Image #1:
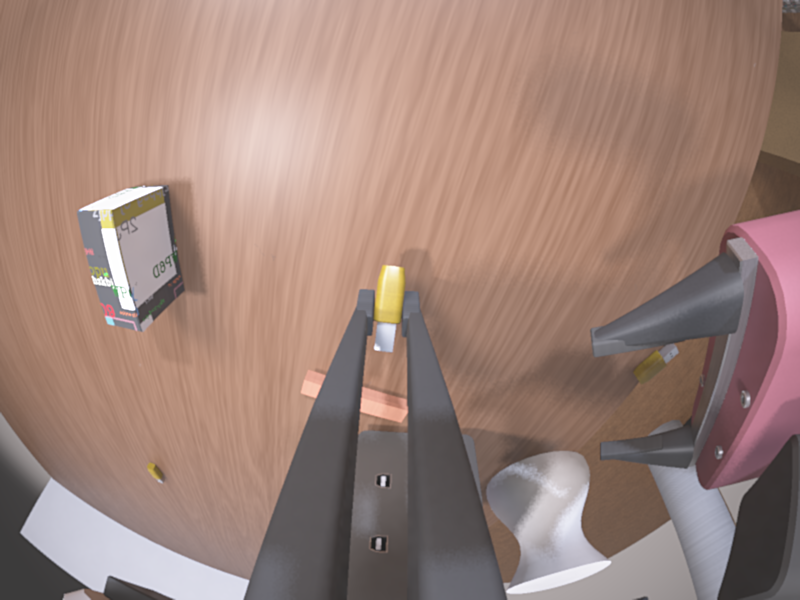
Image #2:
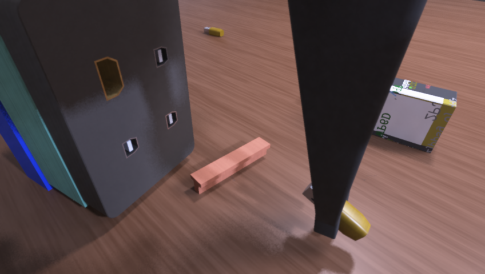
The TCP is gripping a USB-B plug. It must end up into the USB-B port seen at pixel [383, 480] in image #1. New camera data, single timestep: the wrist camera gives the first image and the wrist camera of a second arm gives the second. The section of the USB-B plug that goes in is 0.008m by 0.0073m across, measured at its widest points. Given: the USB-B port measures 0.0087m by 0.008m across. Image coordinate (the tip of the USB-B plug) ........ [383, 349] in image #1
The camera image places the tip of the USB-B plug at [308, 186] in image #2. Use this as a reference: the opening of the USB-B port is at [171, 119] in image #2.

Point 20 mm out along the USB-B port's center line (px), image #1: [384, 463]
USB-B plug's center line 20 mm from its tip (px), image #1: [389, 301]
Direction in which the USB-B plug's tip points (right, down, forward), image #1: [-0.12, 0.99, 0.09]
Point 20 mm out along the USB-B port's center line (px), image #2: [197, 129]
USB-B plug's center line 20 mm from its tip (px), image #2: [339, 212]
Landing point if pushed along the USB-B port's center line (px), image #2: [177, 133]
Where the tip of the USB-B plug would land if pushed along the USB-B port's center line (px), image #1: [379, 462]
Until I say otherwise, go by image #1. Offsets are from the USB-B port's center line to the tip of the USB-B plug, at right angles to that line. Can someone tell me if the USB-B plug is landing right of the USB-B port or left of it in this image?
It's landing left of it.
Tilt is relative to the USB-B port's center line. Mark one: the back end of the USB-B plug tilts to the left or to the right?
right
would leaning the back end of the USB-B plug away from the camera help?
no
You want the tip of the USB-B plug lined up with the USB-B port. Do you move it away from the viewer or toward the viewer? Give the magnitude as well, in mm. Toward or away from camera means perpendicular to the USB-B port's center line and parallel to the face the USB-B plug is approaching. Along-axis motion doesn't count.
12.4 mm toward
